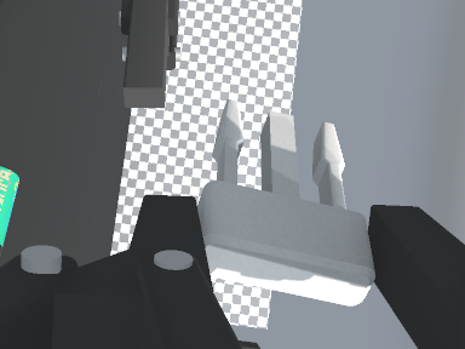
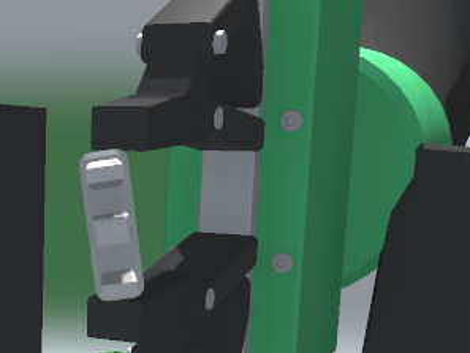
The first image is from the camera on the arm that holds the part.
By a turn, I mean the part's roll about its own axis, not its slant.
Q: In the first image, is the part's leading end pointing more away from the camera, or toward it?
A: away

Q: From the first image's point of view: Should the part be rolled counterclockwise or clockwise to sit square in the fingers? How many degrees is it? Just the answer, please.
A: 8.8° counterclockwise

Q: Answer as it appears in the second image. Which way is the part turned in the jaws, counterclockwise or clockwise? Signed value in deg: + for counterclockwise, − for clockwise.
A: 8.8
